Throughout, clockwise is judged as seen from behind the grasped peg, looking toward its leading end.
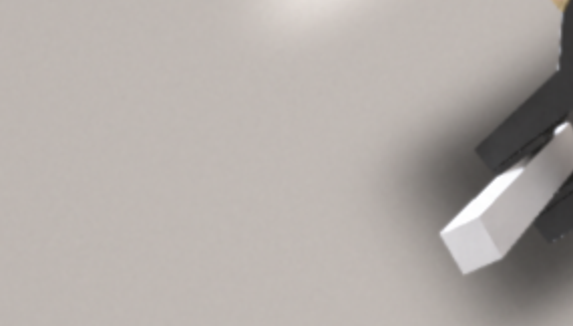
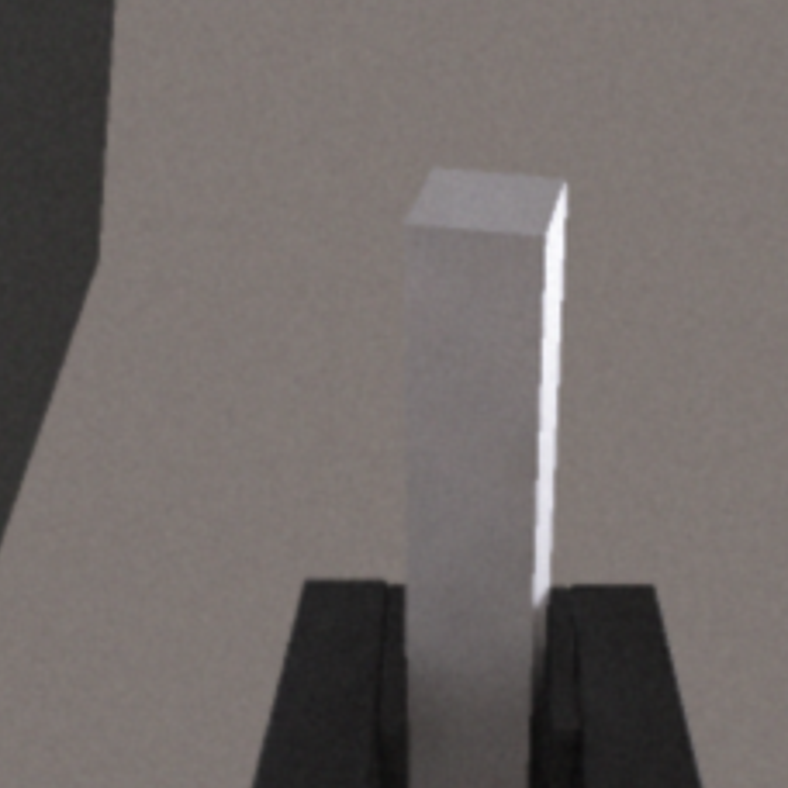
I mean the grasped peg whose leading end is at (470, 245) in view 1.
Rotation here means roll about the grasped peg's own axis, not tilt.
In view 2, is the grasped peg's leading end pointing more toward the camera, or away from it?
Toward
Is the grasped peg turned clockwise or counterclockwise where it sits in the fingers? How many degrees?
10° counterclockwise
